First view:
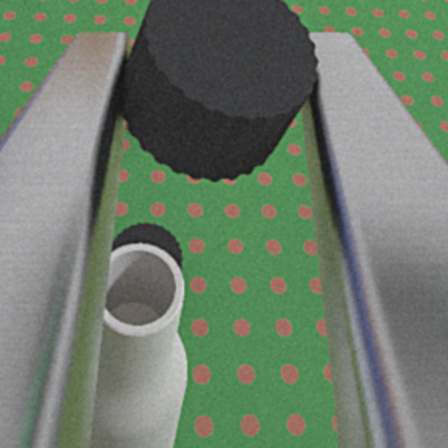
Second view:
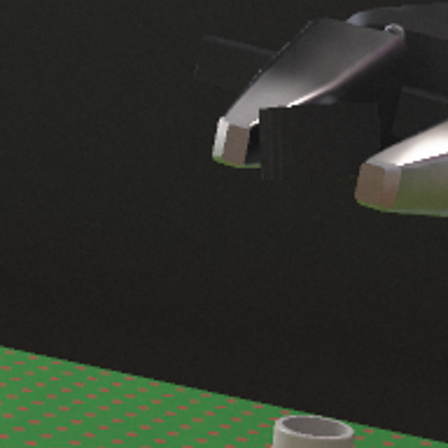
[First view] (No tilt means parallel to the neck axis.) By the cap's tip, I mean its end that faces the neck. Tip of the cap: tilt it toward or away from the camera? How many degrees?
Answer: Toward, 3°
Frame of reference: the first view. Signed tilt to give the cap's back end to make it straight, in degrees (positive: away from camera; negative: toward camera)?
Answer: +3°
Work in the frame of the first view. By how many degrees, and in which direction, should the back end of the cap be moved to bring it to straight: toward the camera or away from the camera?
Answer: 3°, away from the camera
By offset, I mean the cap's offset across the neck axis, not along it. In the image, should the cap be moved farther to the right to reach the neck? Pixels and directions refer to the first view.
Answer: No
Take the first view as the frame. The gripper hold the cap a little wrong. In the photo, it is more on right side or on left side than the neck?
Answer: Right side
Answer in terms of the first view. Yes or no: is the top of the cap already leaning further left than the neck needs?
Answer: no
